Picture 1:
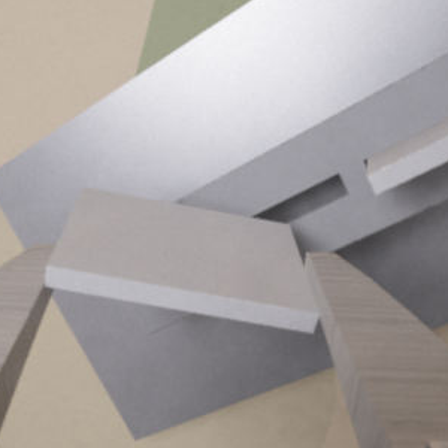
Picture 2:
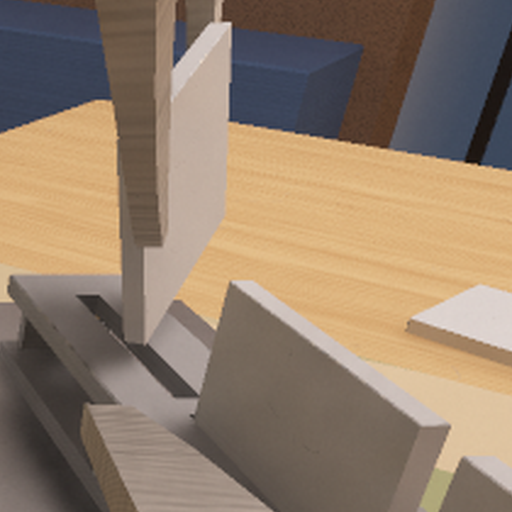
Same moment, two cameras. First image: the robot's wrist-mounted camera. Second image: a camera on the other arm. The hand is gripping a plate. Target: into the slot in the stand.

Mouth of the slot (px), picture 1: (249, 230)
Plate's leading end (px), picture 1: (185, 213)
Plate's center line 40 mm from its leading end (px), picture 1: (182, 300)
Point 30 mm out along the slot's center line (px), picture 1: (221, 262)
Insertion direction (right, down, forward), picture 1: [0.29, -0.29, 0.91]
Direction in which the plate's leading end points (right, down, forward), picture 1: [0.03, -0.47, 0.88]
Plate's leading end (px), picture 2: (177, 275)
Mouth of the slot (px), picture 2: (132, 341)
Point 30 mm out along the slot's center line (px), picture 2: (165, 187)
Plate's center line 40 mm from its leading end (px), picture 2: (177, 77)
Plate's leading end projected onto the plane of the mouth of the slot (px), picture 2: (166, 323)
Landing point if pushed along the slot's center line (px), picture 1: (197, 205)

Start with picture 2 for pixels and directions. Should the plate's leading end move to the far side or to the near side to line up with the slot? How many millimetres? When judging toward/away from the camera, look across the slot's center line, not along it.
Near side, 12.7 mm

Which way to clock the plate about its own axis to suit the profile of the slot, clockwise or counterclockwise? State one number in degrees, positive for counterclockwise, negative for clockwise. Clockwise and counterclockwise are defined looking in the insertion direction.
42.0

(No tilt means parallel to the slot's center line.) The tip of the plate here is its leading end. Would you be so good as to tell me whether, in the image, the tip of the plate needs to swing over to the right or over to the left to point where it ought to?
It needs to swing 10.8° over to the left.

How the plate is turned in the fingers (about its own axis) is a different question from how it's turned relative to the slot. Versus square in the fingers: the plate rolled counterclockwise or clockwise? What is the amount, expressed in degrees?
Clockwise, 9.2°

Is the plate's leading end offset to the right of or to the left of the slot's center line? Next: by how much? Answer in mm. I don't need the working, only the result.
Right, 5.6 mm

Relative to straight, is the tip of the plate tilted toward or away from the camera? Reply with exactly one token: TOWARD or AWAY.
AWAY

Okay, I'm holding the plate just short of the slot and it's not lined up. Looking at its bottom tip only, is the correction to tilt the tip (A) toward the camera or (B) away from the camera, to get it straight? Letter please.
A
